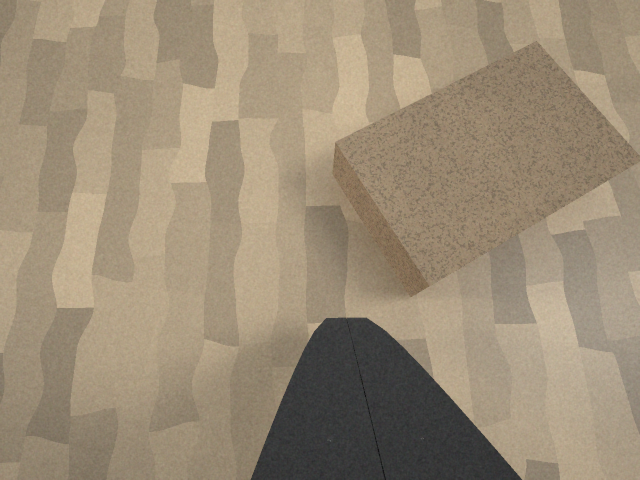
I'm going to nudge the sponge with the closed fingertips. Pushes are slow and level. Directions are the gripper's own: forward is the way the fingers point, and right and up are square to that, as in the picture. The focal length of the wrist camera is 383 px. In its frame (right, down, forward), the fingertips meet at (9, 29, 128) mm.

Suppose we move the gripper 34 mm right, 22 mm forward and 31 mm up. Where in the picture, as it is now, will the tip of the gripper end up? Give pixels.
(436, 217)

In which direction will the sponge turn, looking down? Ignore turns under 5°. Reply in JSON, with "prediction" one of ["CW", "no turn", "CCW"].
{"prediction": "no turn"}

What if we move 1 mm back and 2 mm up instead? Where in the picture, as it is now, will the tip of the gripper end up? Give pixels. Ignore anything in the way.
(346, 321)

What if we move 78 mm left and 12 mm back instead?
(91, 350)
